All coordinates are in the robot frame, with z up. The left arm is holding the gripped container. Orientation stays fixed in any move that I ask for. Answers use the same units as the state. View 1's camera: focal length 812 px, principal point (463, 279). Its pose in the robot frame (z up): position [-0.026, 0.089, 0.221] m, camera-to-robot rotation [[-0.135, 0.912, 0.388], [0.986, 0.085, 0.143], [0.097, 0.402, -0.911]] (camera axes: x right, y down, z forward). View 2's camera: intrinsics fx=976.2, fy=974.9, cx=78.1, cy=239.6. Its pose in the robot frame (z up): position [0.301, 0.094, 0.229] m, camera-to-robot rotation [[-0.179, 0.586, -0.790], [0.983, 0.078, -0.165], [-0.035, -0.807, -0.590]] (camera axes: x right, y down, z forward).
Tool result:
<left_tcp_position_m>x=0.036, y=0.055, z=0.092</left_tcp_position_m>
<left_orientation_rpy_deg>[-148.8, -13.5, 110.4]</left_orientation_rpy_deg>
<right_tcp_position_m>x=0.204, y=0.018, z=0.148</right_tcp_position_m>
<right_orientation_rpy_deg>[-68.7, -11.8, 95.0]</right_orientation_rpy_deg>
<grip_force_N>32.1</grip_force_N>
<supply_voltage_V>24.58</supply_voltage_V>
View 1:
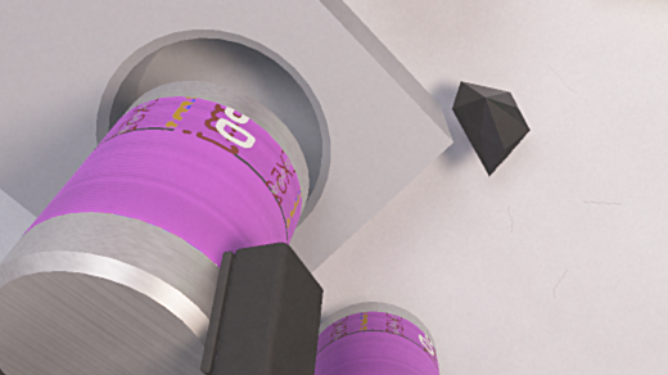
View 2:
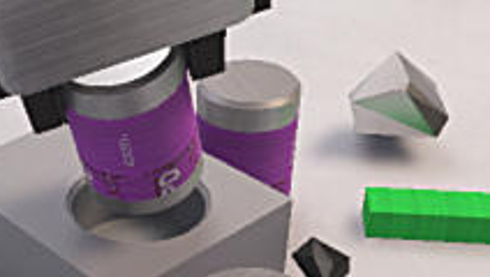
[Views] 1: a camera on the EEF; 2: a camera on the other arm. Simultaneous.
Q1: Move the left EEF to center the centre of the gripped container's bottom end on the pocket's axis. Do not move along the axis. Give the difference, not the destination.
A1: x=0.000, y=-0.002, z=0.000
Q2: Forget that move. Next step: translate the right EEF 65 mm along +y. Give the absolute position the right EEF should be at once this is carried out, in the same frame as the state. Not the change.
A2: x=0.204, y=0.083, z=0.148
